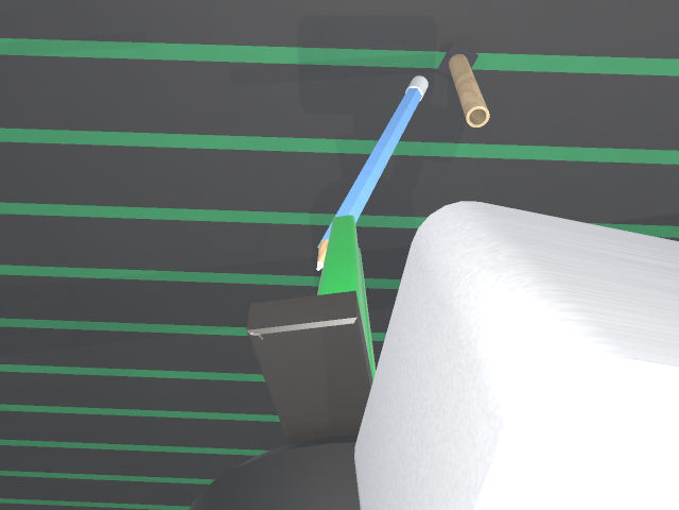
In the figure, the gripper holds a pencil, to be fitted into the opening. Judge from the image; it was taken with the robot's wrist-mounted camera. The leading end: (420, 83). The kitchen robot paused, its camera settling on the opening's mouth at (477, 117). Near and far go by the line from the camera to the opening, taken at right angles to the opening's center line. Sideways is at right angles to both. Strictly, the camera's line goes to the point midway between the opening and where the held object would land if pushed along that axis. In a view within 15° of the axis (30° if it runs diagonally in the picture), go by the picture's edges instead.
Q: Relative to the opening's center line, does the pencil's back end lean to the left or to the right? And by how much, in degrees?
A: left, 17 degrees

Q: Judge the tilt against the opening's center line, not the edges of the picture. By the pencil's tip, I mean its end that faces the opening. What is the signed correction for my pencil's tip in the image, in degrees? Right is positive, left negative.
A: -17°

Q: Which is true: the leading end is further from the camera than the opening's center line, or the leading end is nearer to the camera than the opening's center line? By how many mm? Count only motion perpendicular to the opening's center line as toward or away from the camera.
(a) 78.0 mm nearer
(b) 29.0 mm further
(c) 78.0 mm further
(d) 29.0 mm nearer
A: d

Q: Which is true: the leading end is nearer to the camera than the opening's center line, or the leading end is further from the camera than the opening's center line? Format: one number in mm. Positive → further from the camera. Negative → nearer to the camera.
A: -29.0

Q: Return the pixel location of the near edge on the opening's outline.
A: (475, 109)

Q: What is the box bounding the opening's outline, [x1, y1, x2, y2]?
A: [469, 108, 486, 124]

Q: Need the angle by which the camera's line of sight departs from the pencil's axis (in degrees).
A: 27 degrees

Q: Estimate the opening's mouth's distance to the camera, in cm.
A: 28.5 cm

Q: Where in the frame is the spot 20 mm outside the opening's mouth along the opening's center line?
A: (485, 136)

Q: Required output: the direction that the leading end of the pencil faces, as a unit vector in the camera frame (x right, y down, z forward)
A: [0.33, -0.62, 0.71]

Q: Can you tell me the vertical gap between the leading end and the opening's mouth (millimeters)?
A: 9.9 mm

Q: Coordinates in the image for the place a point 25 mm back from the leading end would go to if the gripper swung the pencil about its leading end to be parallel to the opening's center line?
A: (425, 106)

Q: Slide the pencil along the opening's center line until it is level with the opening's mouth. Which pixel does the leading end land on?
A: (418, 74)
